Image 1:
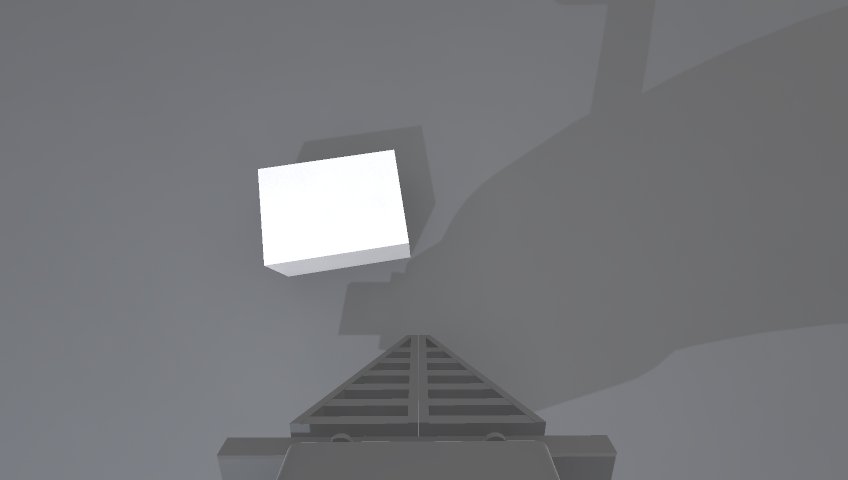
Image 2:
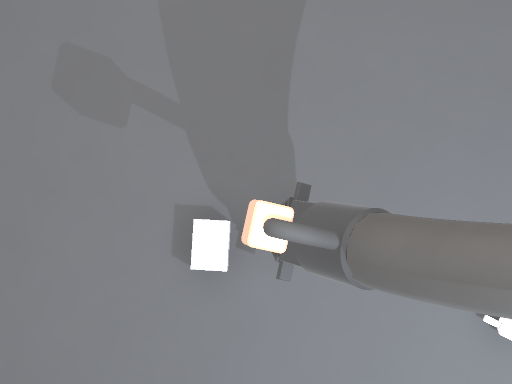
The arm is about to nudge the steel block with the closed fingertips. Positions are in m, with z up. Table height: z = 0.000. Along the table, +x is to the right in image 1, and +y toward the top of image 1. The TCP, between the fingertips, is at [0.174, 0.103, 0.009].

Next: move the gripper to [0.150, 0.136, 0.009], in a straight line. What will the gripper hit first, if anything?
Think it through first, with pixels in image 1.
Path of the gripper's tip: [418, 352] to [355, 258]
Height above the table: 0.009 m to 0.009 m
After 0.034 m, a finger hits the steel block at [354, 257].
Answer: The steel block

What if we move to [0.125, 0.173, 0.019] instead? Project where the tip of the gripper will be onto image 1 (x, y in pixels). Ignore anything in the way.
[286, 154]

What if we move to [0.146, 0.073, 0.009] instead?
[333, 447]
